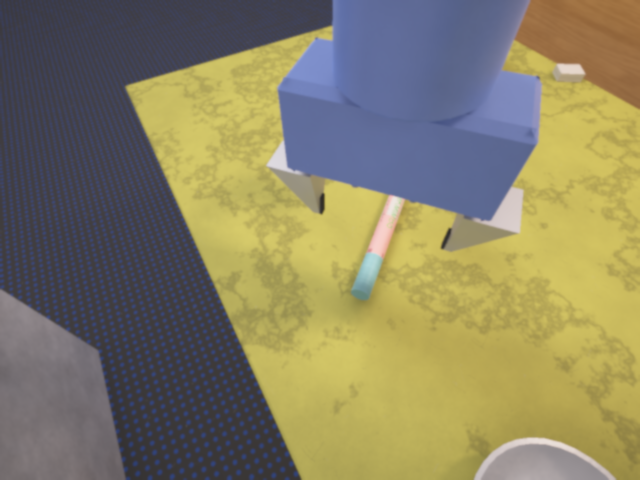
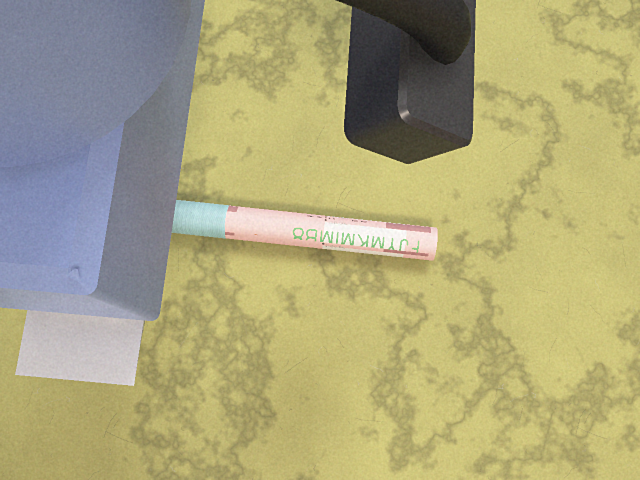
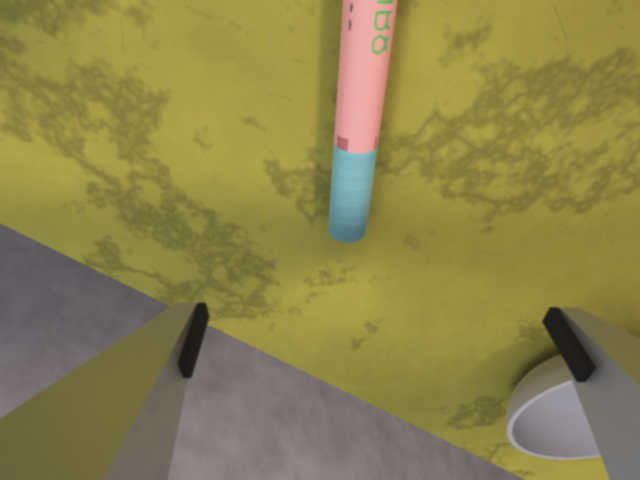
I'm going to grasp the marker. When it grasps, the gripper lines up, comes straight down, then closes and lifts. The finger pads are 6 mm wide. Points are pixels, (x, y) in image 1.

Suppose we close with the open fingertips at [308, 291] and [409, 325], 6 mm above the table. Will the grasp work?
No
